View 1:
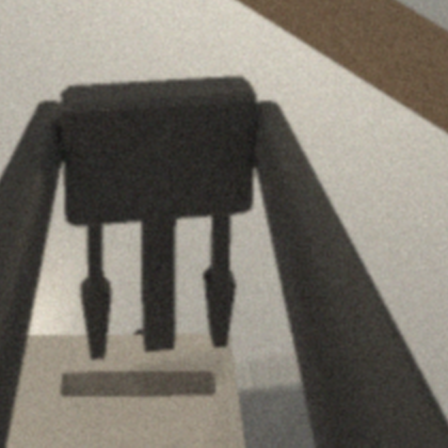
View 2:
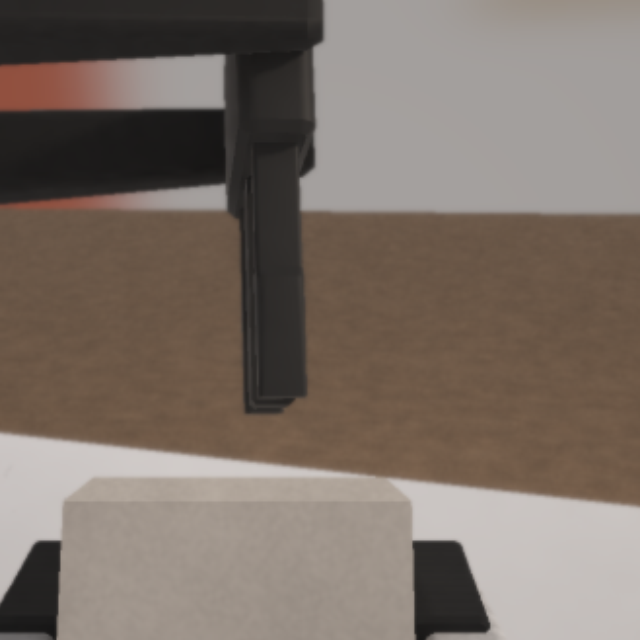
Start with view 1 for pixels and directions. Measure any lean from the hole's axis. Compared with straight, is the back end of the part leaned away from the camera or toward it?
Toward the camera
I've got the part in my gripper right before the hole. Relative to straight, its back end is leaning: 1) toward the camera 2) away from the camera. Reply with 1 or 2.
1
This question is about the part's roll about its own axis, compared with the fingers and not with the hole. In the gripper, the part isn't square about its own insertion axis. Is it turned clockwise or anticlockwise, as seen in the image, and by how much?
anticlockwise, 7°
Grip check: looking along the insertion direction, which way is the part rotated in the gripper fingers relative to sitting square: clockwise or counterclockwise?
Counterclockwise
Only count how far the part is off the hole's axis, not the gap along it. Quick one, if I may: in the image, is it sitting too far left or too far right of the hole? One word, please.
right
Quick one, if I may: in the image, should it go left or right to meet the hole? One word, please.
left
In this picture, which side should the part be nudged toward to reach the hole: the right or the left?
It should be nudged toward the left.
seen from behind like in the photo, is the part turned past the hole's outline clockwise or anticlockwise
anticlockwise
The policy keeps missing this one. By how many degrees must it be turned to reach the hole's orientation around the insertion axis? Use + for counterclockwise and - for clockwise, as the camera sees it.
-7°
